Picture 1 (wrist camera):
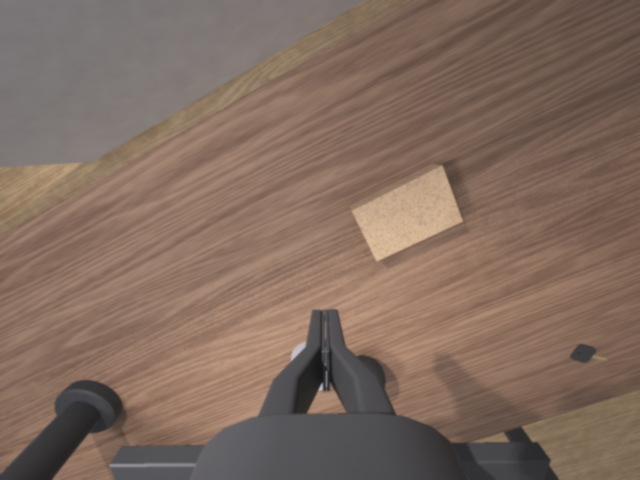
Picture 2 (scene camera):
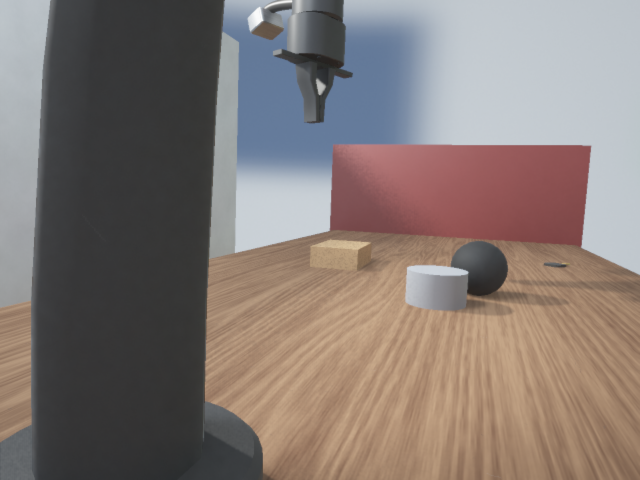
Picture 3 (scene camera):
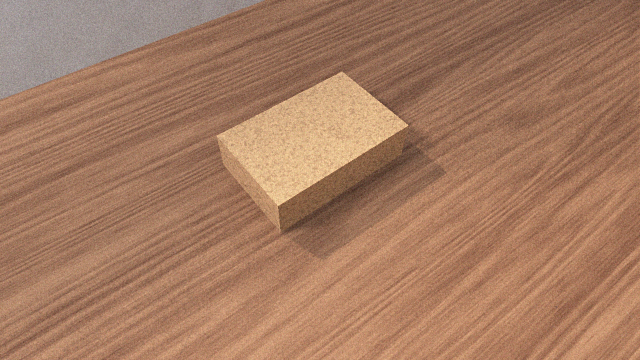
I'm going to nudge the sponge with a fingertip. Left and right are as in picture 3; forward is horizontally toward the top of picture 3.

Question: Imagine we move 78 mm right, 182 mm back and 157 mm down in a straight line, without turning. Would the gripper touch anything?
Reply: Yes
